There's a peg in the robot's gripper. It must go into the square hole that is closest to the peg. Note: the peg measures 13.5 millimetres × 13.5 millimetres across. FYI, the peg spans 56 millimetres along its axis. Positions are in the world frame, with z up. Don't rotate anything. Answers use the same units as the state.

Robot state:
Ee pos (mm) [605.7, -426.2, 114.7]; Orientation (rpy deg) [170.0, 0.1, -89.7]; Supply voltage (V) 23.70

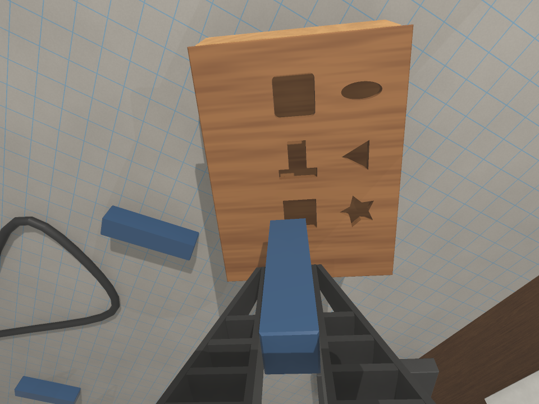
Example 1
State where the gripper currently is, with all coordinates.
[605.7, -426.2, 114.7]
